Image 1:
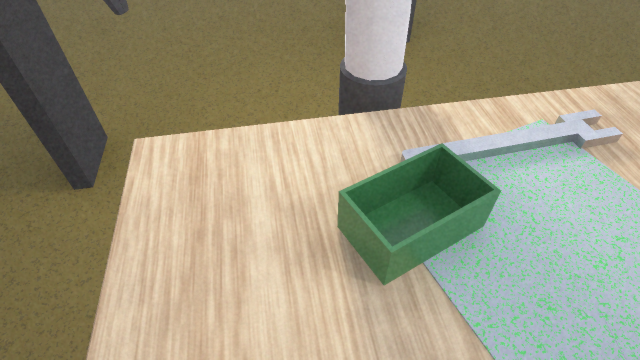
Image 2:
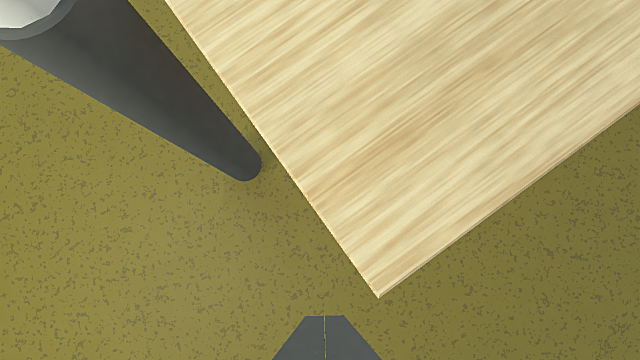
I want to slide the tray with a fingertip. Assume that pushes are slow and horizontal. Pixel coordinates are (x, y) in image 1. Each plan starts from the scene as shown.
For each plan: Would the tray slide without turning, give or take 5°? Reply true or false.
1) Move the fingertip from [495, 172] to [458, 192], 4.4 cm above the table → false
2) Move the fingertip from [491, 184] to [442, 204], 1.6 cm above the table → true
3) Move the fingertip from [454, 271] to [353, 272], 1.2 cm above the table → false
